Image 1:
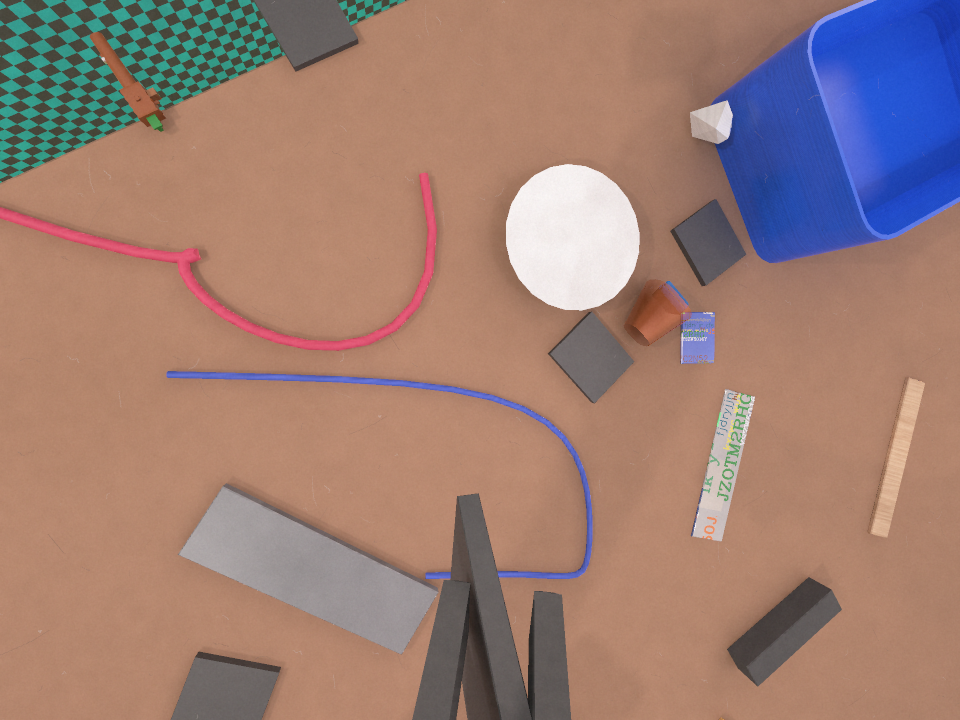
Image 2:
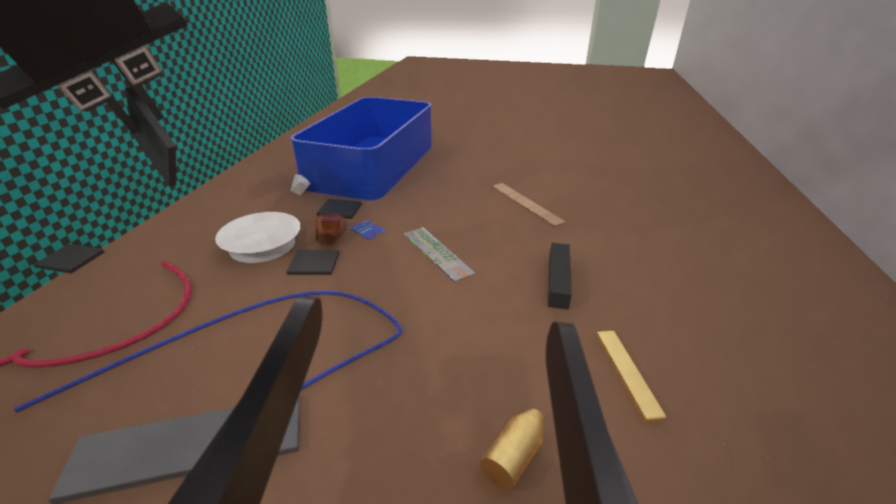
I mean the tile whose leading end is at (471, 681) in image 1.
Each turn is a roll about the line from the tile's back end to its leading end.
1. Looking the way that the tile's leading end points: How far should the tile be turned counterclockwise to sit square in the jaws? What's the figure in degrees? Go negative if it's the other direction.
-19
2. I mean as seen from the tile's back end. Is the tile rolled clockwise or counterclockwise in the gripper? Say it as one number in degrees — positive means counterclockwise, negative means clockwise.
19
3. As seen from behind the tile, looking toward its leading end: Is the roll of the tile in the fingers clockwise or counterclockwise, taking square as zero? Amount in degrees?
Counterclockwise, 19°
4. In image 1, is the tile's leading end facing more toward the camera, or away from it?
Away
